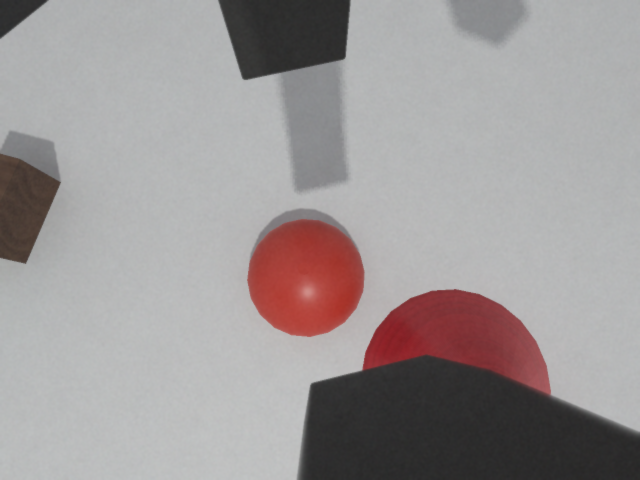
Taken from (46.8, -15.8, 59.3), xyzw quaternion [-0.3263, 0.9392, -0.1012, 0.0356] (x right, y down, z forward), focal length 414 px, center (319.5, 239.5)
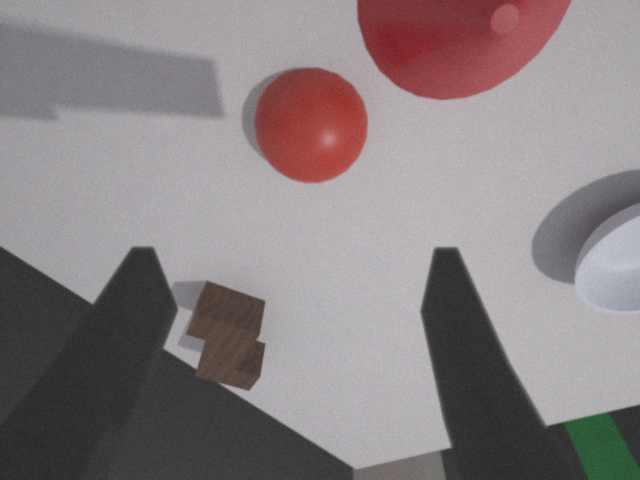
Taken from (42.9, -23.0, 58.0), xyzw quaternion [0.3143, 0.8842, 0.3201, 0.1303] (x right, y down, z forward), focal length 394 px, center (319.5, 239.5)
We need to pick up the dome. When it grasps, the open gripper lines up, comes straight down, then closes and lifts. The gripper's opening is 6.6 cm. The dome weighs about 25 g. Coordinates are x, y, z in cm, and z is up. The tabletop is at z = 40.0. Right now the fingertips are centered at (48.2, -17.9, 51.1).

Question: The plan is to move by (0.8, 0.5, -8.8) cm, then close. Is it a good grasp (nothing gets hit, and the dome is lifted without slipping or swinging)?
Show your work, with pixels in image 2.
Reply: Open fingertips: (230, 149) and (379, 148)
Their height above the table: 2.3 cm
Way in: clear.
The fingers overlap it by 0.5 cm from their tips.
They meet a corner or a slope.
That's too steep for friction to hold.
Answer: No.

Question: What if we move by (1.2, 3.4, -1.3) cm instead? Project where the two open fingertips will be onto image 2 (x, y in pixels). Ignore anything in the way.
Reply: (242, 324) and (440, 326)

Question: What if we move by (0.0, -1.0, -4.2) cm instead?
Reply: (183, 171) and (387, 169)
